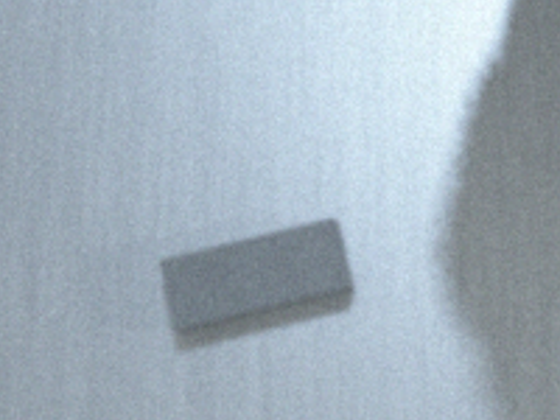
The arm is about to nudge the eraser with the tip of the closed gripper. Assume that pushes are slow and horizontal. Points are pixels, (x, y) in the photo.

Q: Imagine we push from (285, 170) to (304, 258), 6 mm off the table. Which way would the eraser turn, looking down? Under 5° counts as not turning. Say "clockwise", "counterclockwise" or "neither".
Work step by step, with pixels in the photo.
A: In the photo, it goes mostly down.
The center of mass is at (258, 275).
The push's line passes right of the center of mass.
Pushing down, right of the center of mass, turns it clockwise.
Answer: clockwise
